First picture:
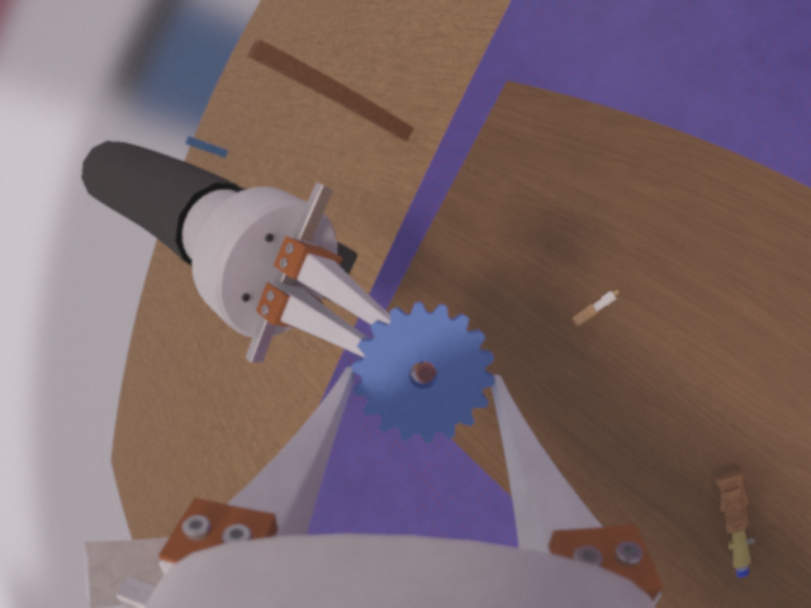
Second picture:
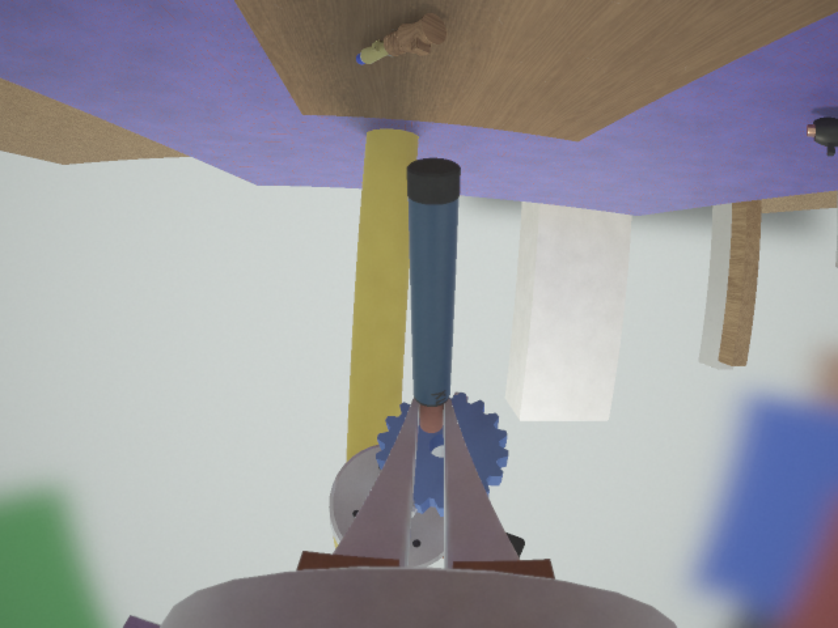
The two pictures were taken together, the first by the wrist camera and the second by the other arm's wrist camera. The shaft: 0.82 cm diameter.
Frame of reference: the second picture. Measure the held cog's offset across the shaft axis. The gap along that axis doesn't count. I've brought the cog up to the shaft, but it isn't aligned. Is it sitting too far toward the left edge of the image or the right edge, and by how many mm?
The right edge, 4 mm

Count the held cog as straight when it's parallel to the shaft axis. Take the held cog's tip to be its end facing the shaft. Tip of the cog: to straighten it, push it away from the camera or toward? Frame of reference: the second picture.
Away

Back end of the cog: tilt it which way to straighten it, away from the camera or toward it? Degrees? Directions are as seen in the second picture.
Toward the camera, 10°

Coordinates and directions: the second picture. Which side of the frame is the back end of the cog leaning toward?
Right

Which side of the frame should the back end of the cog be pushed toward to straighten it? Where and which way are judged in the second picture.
Left

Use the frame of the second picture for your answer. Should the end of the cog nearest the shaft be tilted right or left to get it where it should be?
right
